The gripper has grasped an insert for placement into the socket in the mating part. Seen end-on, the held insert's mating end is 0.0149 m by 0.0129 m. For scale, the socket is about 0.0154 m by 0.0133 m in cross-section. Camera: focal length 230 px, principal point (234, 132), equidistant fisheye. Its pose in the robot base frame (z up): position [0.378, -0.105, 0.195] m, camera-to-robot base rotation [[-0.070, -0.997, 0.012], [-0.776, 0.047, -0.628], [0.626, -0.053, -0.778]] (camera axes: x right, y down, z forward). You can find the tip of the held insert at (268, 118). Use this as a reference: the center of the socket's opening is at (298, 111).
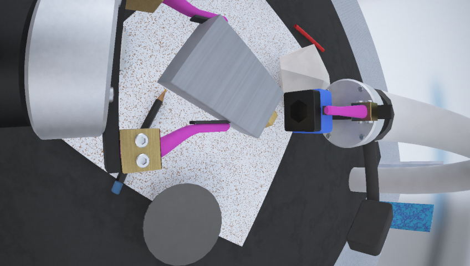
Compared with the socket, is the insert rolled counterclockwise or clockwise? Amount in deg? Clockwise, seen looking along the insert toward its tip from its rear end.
clockwise, 12°
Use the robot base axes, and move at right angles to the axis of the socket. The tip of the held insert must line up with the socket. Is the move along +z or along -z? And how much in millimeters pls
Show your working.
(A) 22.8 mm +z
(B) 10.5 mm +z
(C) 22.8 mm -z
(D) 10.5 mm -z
Move toward the bottom of the picture ≈ -5.3 mm, along [-0.99, 0.00, -0.12]
Move to the far side ≈ -10.0 mm, along [0.12, 0.02, -0.99]
z: -5.3 × -0.12 + -10.0 × -0.99 = 10.5 mm
=> B
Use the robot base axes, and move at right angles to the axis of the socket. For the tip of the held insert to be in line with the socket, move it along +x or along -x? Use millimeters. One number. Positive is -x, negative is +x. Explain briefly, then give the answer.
Move toward the bottom of the picture ≈ -5.3 mm, along [-0.99, 0.00, -0.12]
Move to the far side ≈ -10.0 mm, along [0.12, 0.02, -0.99]
x: -5.3 × -0.99 + -10.0 × 0.12 = 4.0 mm
=> -4.0
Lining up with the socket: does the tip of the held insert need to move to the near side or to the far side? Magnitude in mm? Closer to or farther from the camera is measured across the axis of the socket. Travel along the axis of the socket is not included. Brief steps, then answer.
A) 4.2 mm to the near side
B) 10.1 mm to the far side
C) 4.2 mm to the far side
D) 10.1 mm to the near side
Tip at (268, 118), socket at (298, 111)
Gap along the axis ≈ 18.2 mm
Pushed straight in, it lands at (286, 118)
Its miss has a component of 12.2 px to the far side
Scale that way ≈ 1.21 px/mm
Offset = 12.2 / 1.21 = 10.1 mm
=> D
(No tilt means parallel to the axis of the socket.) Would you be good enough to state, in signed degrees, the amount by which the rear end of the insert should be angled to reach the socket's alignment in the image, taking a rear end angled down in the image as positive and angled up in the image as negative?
+31°
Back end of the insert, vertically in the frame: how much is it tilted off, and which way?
31°, up
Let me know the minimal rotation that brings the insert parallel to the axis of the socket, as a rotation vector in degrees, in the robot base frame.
[-2, -1, 31]
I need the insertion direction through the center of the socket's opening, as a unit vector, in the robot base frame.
[0.00, -1.00, -0.02]
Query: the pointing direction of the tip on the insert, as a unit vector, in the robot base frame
[-0.52, -0.85, -0.05]
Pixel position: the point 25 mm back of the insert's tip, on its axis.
(242, 95)
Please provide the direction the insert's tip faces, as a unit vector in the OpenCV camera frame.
[0.66, 0.48, 0.57]
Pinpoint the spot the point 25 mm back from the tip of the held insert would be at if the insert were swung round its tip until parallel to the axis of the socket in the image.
(237, 119)
